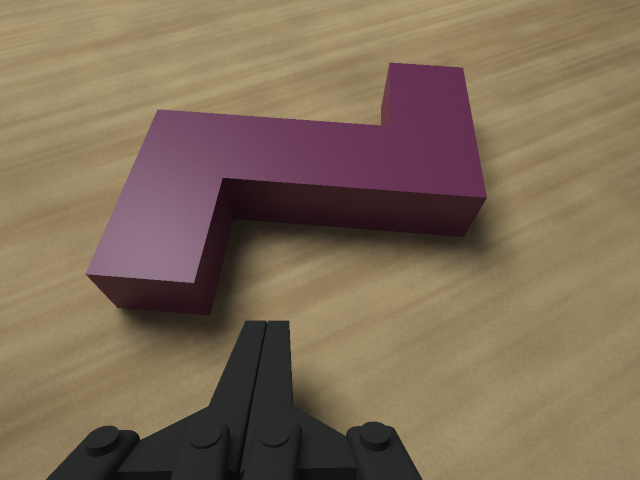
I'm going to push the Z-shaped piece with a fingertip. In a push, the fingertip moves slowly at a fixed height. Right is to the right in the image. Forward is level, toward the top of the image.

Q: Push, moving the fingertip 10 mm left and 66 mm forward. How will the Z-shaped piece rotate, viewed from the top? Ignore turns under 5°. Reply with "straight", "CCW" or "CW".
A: CW

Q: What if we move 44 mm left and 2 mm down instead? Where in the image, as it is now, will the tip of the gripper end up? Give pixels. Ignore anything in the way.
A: [99, 355]

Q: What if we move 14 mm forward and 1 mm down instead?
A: [271, 305]
